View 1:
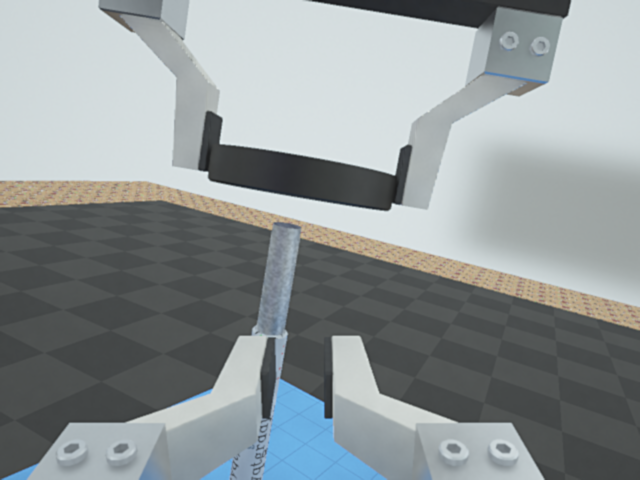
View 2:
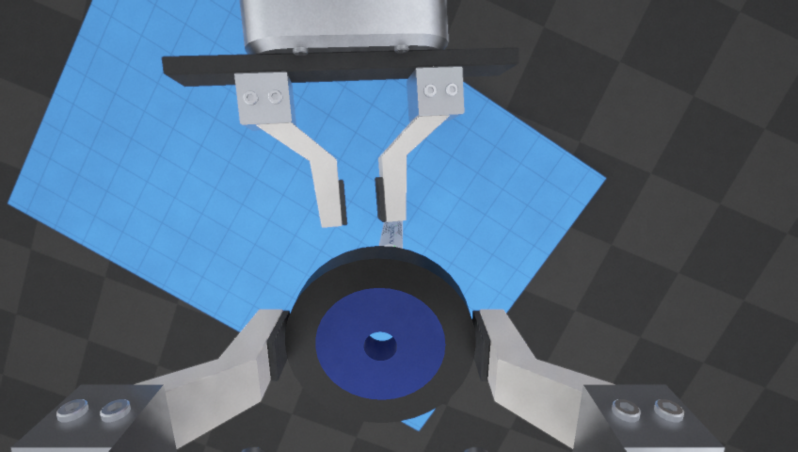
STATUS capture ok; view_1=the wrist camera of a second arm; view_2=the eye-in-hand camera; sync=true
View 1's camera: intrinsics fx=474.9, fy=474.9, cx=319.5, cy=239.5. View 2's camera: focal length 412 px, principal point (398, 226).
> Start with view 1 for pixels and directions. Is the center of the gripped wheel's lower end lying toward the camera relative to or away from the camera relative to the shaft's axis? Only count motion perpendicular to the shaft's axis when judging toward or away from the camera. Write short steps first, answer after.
View 1: leading end at (299, 196), shaft at (287, 225)
View 2: leading end at (381, 327), shaft at (386, 286)
Let g be the gap along the axis, d the offset away from view 1's camera, and s the offset to the right in view 1
s ≈ 2.1 mm
In view 1 it looks 9.1 mm out along the axis: 0.98 g + 0.18 d = 9.1
In view 2 it looks 12.5 mm out along the axis: 0.36 g + 0.92 d + 0.17 s = 12.5
Solving: g = 7.4 mm, d = 10.3 mm
So: away

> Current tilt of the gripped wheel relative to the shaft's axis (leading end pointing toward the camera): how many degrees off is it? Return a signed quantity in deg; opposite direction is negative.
5
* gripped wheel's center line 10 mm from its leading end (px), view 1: (305, 162)
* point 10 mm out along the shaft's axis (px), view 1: (293, 189)
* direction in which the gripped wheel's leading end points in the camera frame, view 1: [-0.17, 0.98, 0.10]
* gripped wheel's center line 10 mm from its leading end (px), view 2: (380, 346)
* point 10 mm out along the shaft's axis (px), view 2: (385, 298)
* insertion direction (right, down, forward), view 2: [0.01, -0.22, 0.98]
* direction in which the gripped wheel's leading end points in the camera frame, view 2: [0.00, -0.31, 0.95]
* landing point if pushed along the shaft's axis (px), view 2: (383, 316)
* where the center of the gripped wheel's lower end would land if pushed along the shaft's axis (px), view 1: (295, 220)

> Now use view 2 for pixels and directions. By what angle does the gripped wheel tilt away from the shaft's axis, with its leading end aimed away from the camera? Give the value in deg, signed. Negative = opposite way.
-5
